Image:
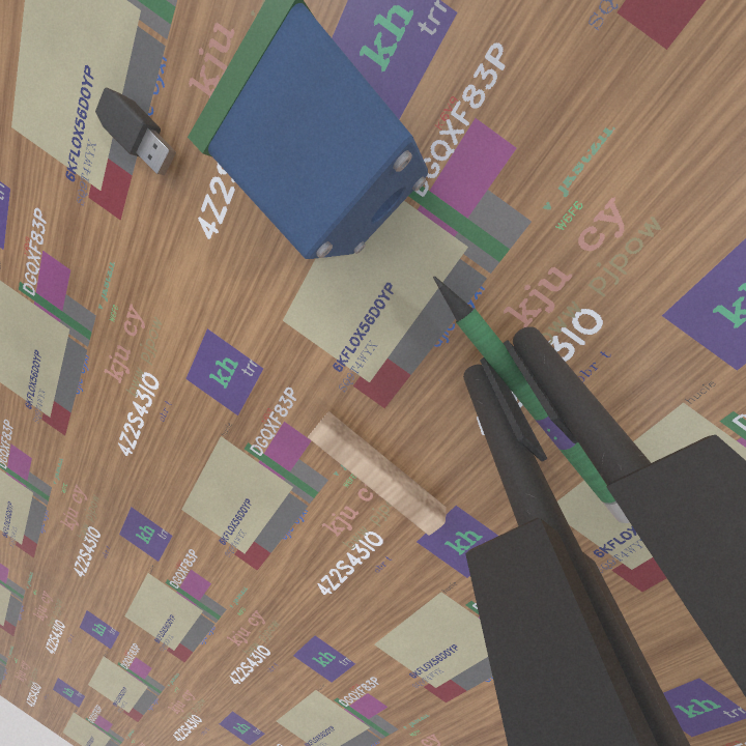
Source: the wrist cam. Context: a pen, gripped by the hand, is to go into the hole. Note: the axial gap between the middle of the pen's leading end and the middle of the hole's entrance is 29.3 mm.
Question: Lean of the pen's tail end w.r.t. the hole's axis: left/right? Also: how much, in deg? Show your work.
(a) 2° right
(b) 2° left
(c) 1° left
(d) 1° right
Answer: Leading end at [433, 276]
50 mm back along its center line: [516, 379]
If it were straight, that would be at [520, 376]
The difference has a component of 4.4 px left
At about 2.76 px/mm, that's 4.4 / 2.76 = 1.6 mm
Its tail end leans asin(1.6 / 50) = 2° that way, so its leading end points right
Answer: b

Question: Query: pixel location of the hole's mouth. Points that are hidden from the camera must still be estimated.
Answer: [387, 206]

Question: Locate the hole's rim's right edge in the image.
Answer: [404, 188]

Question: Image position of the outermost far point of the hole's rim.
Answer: [390, 209]

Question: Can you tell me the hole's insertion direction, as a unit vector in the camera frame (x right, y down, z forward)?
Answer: [-0.67, -0.73, -0.10]

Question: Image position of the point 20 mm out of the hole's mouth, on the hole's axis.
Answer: [424, 249]

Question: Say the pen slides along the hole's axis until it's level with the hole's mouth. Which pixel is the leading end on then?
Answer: [379, 213]

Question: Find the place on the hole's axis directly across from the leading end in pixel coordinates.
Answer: [441, 268]
